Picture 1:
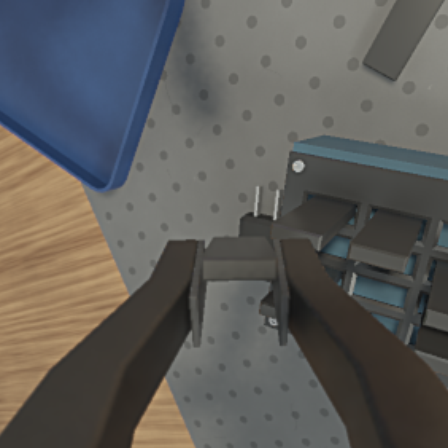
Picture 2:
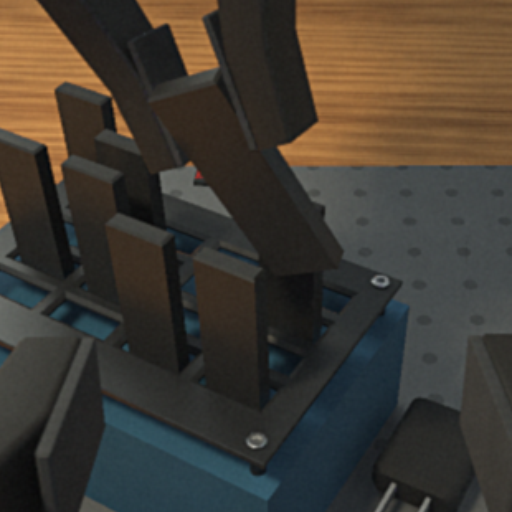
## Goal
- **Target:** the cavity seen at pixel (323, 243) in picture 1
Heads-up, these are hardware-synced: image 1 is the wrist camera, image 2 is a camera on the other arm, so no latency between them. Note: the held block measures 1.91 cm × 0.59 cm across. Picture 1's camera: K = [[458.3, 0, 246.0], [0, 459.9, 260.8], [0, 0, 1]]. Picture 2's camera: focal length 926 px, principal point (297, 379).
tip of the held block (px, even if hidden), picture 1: (239, 244)
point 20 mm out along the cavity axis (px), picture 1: (309, 256)
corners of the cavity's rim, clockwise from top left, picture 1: (301, 227), (349, 239), (345, 259), (297, 247)
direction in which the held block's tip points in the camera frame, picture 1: [-0.02, -0.14, 0.99]
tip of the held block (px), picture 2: (310, 266)
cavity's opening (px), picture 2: (265, 350)
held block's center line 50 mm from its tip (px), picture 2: (206, 115)
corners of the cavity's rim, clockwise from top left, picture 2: (242, 328), (304, 354), (289, 373), (225, 346)
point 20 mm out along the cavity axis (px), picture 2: (263, 302)
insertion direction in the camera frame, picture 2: [0.00, 0.68, 0.74]
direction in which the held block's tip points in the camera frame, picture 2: [0.47, 0.59, 0.66]
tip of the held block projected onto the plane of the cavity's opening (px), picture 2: (308, 392)
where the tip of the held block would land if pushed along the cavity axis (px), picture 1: (284, 216)
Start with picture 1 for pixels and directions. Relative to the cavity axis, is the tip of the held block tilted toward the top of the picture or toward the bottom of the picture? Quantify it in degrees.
down, 11.4 degrees
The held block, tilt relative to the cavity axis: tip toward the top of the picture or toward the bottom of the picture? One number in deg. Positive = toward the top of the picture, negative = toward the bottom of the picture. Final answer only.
-11.4
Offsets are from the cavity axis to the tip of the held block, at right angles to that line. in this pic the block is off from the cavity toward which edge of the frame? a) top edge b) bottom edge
a
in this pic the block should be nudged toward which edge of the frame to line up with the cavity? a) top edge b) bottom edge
b
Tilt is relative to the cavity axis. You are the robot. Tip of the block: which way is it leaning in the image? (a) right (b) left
b
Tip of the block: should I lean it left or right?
Right.
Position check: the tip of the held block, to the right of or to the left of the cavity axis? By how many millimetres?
left, 18.9 mm
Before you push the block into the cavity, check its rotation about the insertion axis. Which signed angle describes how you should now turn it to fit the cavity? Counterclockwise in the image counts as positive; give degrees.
-10.1°
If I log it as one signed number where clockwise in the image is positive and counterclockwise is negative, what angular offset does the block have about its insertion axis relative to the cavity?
-10.1°
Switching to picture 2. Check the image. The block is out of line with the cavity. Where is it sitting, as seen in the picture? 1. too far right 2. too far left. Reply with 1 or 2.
1
